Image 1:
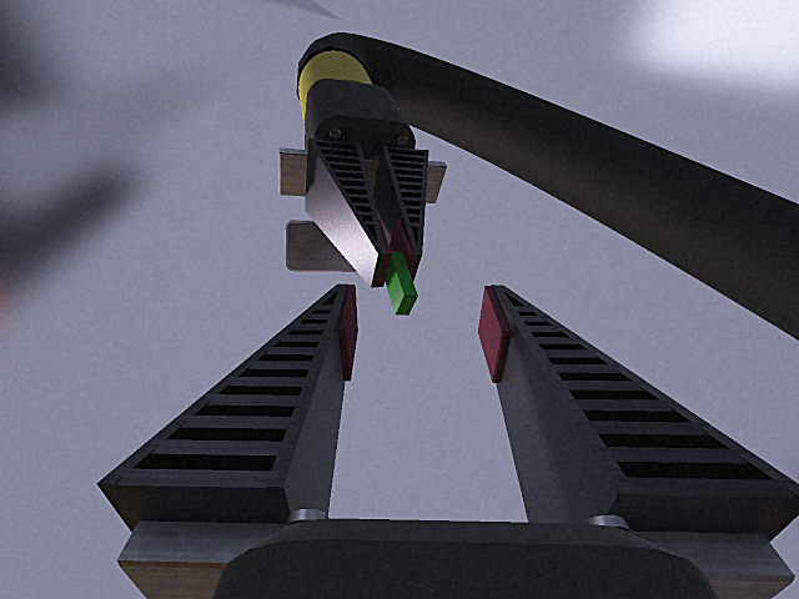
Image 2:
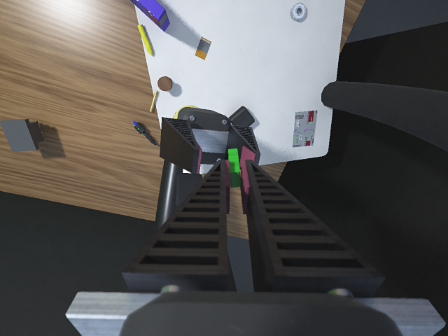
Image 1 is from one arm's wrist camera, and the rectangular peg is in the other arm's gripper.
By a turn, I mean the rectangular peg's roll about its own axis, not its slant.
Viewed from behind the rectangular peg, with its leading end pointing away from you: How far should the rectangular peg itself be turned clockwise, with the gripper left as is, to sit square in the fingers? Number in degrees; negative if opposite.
7
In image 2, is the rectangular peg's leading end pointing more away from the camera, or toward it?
Away
